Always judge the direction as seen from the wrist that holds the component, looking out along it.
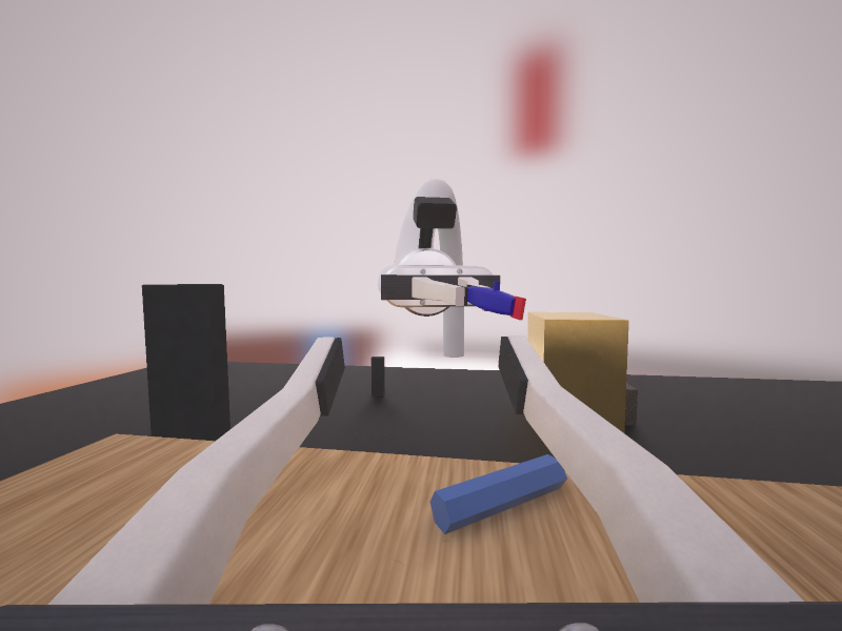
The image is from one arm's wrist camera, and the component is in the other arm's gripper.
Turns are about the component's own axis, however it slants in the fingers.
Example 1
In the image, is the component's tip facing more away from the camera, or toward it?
Toward
